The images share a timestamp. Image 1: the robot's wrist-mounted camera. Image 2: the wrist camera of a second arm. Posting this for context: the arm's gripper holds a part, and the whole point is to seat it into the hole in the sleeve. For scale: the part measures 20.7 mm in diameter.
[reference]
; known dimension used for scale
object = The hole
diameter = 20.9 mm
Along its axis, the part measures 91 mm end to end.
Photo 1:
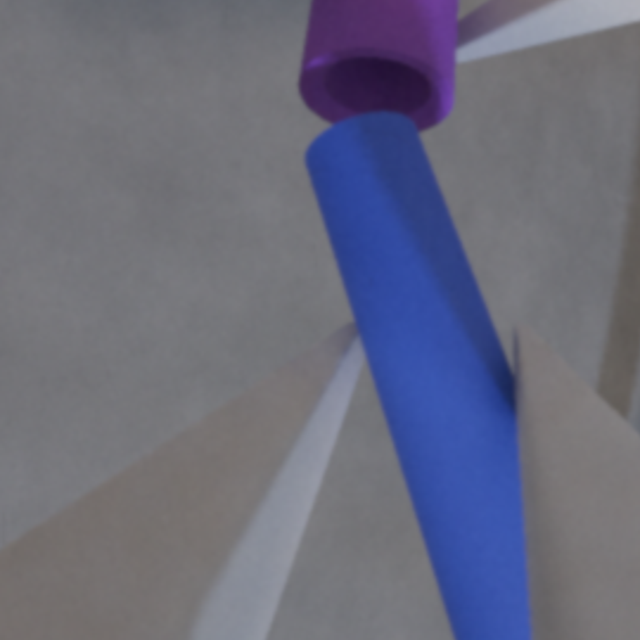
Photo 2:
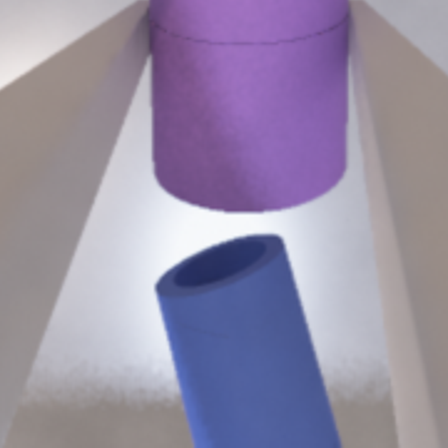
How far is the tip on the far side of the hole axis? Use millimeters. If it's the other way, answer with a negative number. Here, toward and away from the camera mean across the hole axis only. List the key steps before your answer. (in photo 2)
Photo 2: tip at [220, 262], hole at [250, 159]
Photo 1: tip at [361, 146], hole at [376, 96]
Let g be the gap along the axis, d the offset away from photo 2's camera, and s the offset to the right in photo 2
s ≈ -4.9 mm
In photo 2 it looks 14.7 mm out along the axis: 0.88 g - 0.47 d - 0.01 s = 14.7
In photo 1 it looks 9.3 mm out along the axis: 0.83 g + 0.43 d + 0.36 s = 9.3
Solving: g = 15.0 mm, d = -3.2 mm
Answer: -3.2

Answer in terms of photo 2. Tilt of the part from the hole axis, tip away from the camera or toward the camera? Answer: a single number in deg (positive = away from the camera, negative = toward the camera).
+16

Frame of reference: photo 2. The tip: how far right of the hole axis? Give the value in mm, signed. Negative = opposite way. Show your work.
Tip at [220, 262], hole at [250, 159]
Gap along the axis ≈ 14.9 mm
Pushed straight in, it lands at [219, 170]
Its miss has a component of 31.9 px left
Scale that way ≈ 6.54 px/mm
Offset = 31.9 / 6.54 = 4.9 mm
Answer: -4.9

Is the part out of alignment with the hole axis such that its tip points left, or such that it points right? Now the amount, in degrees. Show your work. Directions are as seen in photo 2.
Tip at [220, 262]
20 mm back along its center line: [256, 398]
If it were straight, that would be at [221, 381]
The difference has a component of 34.7 px right
At about 6.55 px/mm, that's 34.7 / 6.55 = 5.3 mm
Its rear end leans asin(5.3 / 20) = 15° that way, so its tip points left
Answer: left, 15°
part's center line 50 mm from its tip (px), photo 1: [456, 415]
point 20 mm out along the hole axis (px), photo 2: [251, 278]
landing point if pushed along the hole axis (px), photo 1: [369, 78]

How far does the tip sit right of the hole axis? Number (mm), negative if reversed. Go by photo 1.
-1.8
